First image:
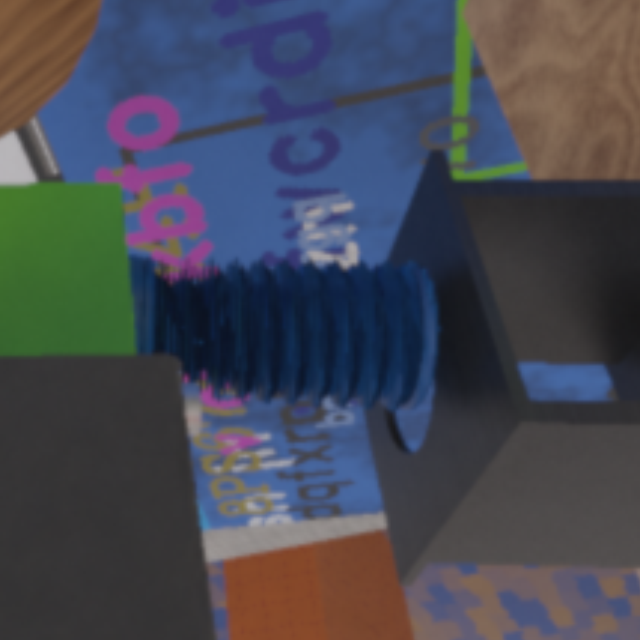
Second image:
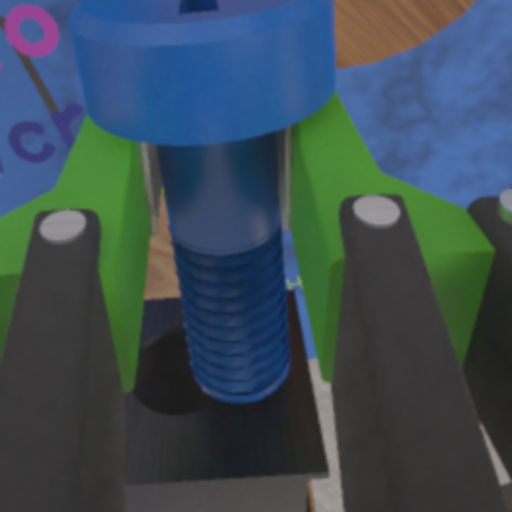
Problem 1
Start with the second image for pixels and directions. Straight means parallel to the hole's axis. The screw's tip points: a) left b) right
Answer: b
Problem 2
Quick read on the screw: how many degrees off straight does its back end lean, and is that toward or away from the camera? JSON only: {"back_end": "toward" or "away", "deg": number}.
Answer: {"back_end": "away", "deg": 3.4}
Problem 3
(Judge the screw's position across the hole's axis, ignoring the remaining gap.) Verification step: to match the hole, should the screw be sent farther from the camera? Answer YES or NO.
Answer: YES
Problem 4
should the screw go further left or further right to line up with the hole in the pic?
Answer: further left
